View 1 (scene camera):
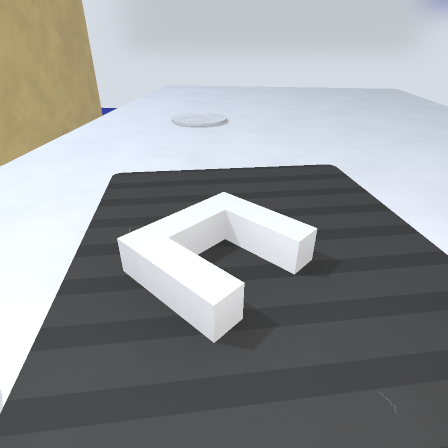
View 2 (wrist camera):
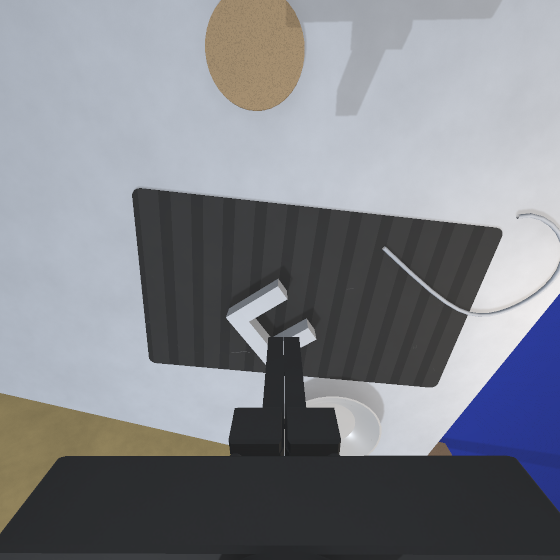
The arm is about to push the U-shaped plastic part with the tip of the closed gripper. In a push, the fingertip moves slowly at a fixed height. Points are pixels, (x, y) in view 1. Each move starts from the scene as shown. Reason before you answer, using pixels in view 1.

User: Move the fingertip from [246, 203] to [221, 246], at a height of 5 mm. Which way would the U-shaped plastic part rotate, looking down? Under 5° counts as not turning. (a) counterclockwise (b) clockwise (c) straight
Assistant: Center of mass: [212, 245]
Looking along the push, its line passes 3 mm left of the center of mass.
That leaves almost no lever to turn it.
Answer: c

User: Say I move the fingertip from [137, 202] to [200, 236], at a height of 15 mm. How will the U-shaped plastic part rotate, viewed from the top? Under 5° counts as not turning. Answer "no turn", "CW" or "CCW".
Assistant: Center of mass: [212, 245]
Looking along the push, its line passes 1 mm right of the center of mass.
That leaves almost no lever to turn it.
Answer: no turn
